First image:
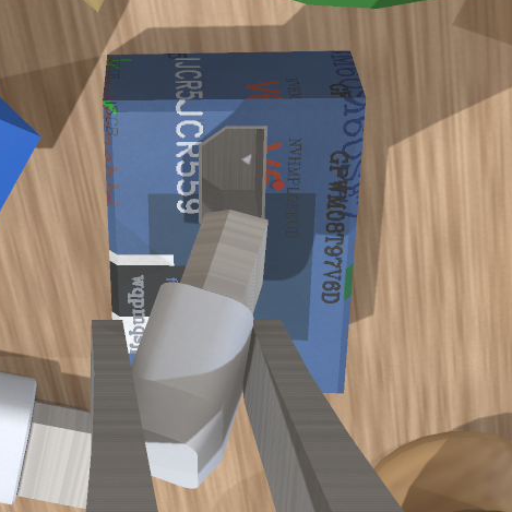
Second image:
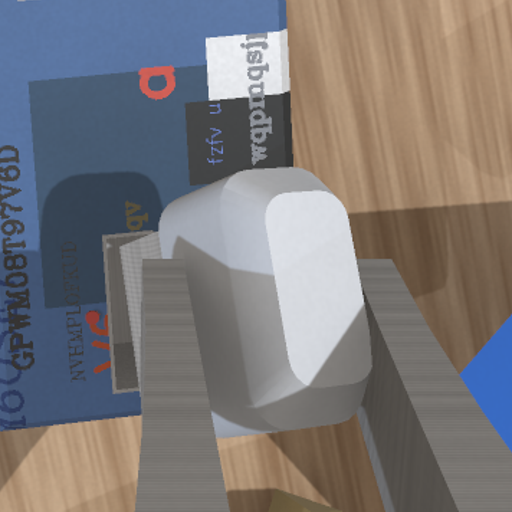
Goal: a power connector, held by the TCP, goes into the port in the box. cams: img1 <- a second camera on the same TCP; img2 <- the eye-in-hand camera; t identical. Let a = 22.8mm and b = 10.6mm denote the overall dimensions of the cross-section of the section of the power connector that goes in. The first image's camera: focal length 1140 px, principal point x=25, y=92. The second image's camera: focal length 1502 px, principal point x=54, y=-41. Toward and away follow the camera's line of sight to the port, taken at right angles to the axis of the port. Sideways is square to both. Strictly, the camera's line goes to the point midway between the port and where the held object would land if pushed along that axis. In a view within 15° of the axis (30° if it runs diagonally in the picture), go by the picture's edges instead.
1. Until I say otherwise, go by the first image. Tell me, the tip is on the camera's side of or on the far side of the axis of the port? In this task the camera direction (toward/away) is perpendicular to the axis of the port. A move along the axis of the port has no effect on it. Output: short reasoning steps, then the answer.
The first image: tip at x=235, y=243, port at x=232, y=184
The second image: tip at x=165, y=328, port at x=148, y=310
Let g be the gap along the axis, d the offset away from the first image's camera, and s the offset to the right in the first image
s ≈ -0.5 mm
In the first image it looks 10.1 mm out along the axis: 0.53 g + 0.85 d = 10.1
In the second image it looks 3.1 mm out along the axis: 0.4 g - 0.89 d - 0.22 s = 3.1
Solving: g = 14.2 mm, d = 3.0 mm
So: far side
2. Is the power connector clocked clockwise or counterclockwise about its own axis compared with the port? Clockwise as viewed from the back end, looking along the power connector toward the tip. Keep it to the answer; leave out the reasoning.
clockwise
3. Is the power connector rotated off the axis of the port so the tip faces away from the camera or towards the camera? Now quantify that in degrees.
25 degrees towards
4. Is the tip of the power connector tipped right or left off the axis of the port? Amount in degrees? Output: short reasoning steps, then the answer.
Tip at x=235, y=243
30 mm back along its center line: x=181, y=403
If it were straight, that would be at x=246, y=360
The difference has a component of 70.7 px left
At about 6.58 px/mm, that's 70.7 / 6.58 = 10.7 mm
Its back end leans asin(10.7 / 30) = 21° that way, so its tip points right
So: 21 degrees right
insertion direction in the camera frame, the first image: [0.11, -0.46, 0.88]
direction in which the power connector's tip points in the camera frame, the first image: [0.38, -0.78, 0.50]
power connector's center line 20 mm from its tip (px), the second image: x=236, y=309
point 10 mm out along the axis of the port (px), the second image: x=160, y=337
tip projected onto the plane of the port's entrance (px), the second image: x=148, y=290
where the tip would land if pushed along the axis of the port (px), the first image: x=230, y=198
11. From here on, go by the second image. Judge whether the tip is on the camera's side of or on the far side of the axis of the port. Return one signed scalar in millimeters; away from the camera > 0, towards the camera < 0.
-2.8
